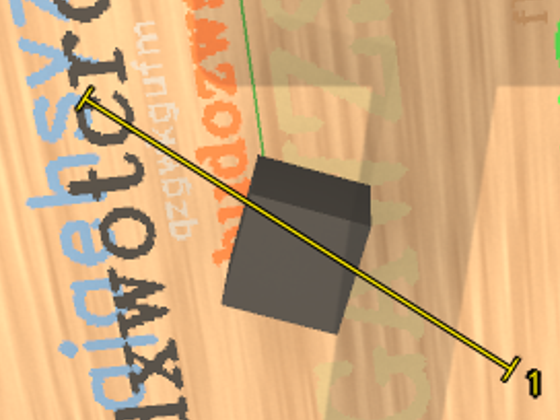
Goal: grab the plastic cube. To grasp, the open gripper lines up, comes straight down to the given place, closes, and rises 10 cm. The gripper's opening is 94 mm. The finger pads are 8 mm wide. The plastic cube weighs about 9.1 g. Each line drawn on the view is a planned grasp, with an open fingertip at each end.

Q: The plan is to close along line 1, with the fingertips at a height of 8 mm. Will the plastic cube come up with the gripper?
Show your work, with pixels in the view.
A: Open fingertips: (84, 98) and (510, 369)
Way in: clear.
The fingers overlap it by 13 mm from their tips.
Width at the pads: 24 mm
Once gripped, the pads press on it about 15° from head-on.
Weight: about 9.1 g
Center of mass: (297, 243), 1 mm horizontally from the middle of where it's gripped
The pads can hold that.
Answer: Yes
